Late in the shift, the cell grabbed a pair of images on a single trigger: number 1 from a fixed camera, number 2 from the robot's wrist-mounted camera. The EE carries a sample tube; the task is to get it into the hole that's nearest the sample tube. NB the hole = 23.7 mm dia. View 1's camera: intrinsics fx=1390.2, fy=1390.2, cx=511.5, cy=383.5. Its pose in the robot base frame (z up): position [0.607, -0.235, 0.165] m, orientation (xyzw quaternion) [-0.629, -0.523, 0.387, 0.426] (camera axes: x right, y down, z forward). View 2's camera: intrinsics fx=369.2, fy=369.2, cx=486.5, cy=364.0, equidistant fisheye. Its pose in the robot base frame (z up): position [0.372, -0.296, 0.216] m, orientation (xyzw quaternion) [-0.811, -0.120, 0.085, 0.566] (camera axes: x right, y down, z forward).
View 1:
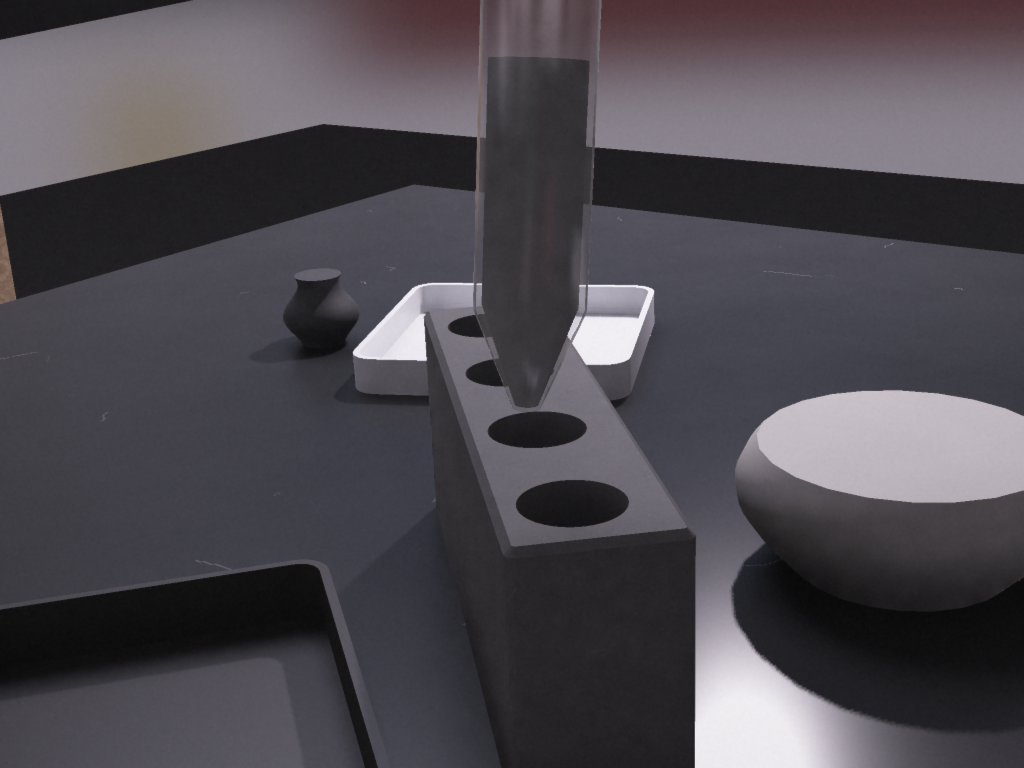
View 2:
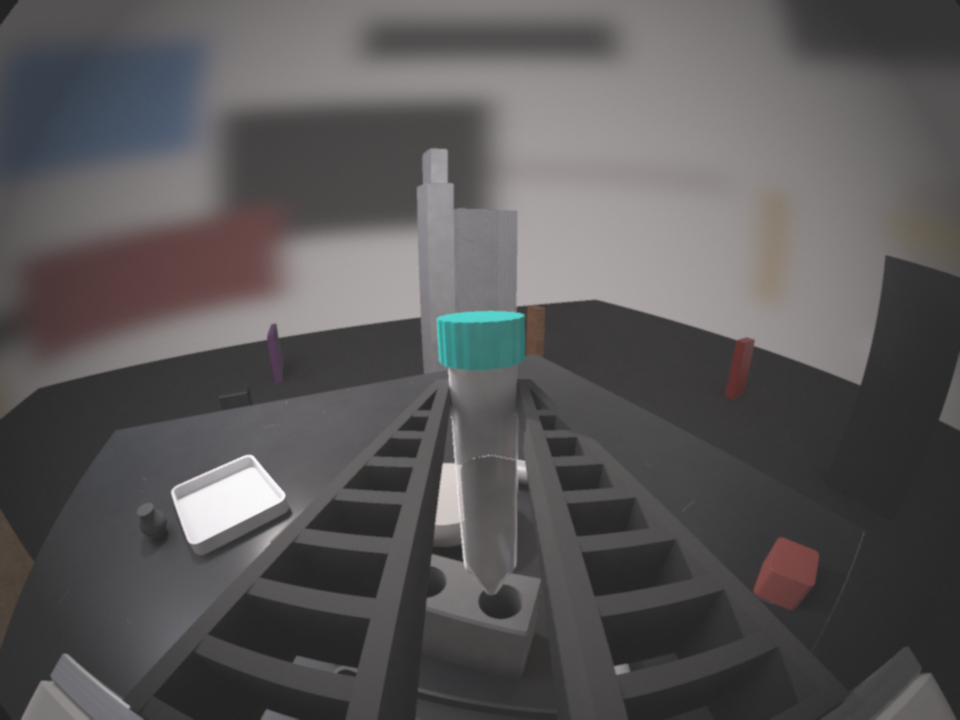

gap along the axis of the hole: 21 mm
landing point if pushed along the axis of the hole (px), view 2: (491, 612)
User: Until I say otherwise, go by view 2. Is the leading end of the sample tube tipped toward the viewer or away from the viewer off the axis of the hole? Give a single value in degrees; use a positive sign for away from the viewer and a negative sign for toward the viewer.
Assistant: -5
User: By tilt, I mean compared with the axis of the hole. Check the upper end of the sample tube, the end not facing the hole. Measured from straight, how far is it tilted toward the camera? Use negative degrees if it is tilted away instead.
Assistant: -5°
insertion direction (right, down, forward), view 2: [0.00, 0.94, 0.34]
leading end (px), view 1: (526, 408)
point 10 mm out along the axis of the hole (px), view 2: (501, 590)
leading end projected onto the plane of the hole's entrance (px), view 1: (530, 501)
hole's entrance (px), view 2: (500, 601)
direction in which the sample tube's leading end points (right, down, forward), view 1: [-0.03, 0.96, 0.27]
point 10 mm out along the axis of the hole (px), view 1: (570, 458)
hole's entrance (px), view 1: (572, 502)
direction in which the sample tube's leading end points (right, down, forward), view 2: [0.03, 0.97, 0.25]
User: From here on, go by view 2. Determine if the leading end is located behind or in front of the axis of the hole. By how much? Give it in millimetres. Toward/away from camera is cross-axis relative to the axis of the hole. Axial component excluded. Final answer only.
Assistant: in front, 7 mm
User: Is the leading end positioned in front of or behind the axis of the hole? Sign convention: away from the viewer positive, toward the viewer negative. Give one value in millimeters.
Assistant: -7
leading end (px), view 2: (491, 590)
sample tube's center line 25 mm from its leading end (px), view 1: (530, 288)
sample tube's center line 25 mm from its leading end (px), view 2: (490, 554)
